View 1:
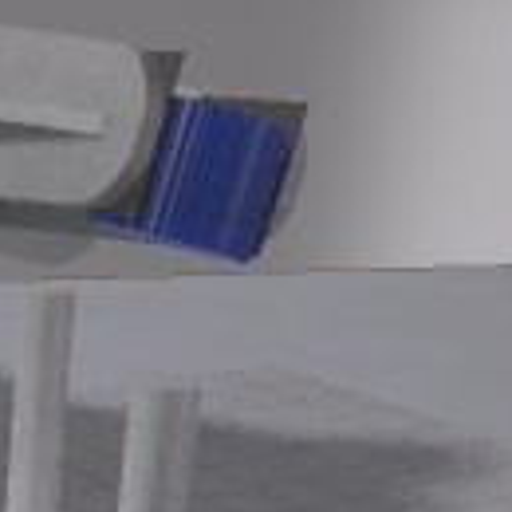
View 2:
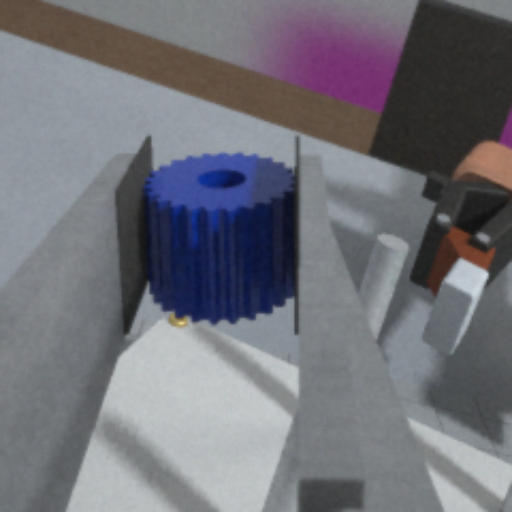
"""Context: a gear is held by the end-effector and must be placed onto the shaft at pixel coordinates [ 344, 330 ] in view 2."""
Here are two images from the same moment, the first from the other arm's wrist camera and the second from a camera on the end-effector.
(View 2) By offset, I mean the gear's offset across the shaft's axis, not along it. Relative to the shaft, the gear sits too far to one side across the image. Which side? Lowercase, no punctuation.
left

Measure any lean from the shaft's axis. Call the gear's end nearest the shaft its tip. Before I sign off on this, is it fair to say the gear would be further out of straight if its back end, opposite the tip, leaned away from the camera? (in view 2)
No

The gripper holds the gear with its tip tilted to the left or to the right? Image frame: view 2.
The tip is tilted to the right.

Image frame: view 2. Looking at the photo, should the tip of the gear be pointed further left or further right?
It should be pointed further left.

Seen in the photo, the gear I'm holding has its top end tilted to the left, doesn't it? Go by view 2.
Yes

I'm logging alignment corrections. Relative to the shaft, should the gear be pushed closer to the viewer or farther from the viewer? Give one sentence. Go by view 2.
It should be pushed farther from the viewer.

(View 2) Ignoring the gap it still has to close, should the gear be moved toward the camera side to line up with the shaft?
No

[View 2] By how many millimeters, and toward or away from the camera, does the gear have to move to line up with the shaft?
6 mm away from the camera.
